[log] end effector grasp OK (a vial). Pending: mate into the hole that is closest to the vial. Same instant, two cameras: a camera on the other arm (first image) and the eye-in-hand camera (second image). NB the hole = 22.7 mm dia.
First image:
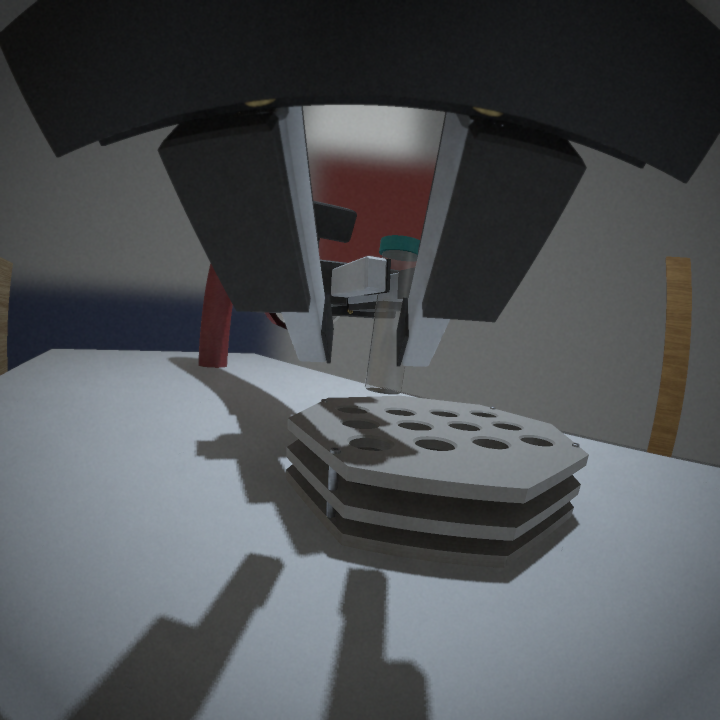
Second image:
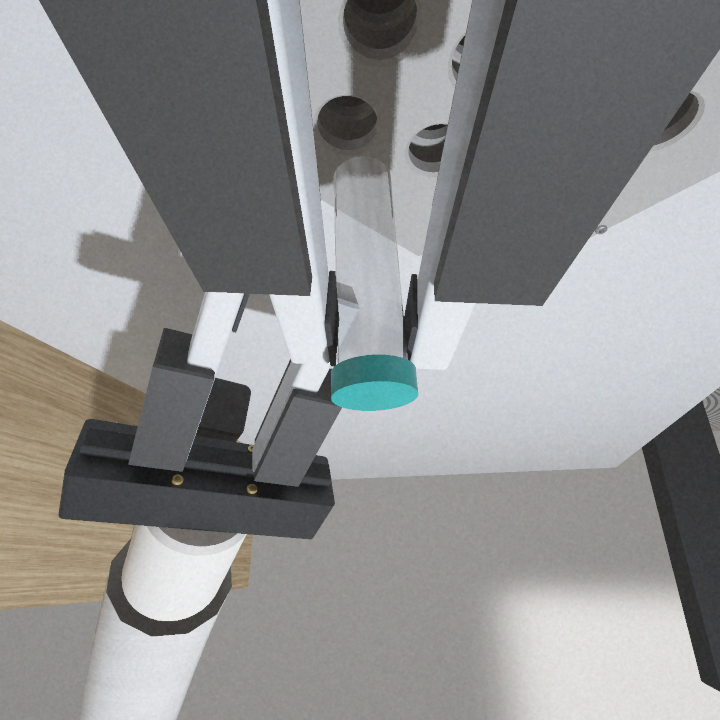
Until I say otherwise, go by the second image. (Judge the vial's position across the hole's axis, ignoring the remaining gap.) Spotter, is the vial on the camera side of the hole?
Yes
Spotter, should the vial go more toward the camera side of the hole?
No
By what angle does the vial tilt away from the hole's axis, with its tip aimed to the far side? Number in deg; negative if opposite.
0
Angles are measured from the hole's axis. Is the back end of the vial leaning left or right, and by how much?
Right, 3°
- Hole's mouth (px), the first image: x=370, y=442
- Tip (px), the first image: x=382, y=391
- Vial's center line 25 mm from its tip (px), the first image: x=389, y=343
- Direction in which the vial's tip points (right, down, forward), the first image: [-0.13, 0.99, 0.07]
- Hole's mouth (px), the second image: x=347, y=127
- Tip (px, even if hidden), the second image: x=362, y=177
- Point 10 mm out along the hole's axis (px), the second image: x=347, y=146
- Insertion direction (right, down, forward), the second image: [0.00, -0.91, 0.41]
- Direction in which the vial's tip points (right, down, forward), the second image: [-0.05, -0.91, 0.41]
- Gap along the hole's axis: 27 mm
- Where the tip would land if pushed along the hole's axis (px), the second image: x=362, y=122
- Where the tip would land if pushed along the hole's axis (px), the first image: x=377, y=440
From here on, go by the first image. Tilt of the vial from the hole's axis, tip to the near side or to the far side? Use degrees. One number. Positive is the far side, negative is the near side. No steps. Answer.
-1
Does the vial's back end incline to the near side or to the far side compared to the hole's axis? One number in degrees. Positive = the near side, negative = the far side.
-1
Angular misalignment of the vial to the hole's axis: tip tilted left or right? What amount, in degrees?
3 deg left
